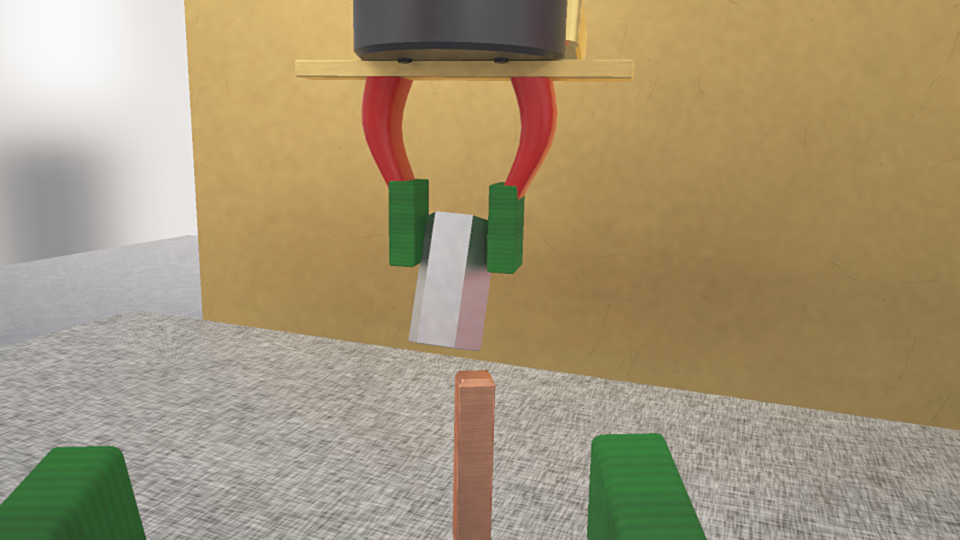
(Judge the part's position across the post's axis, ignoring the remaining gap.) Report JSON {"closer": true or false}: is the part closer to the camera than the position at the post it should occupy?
{"closer": false}
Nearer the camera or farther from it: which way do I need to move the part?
Nearer the camera.
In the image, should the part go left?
No
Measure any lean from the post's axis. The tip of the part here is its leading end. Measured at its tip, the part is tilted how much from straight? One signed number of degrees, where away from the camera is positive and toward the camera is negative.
-16.3°
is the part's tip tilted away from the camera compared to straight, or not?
no
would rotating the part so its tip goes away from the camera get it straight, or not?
yes
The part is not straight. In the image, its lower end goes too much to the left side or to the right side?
left
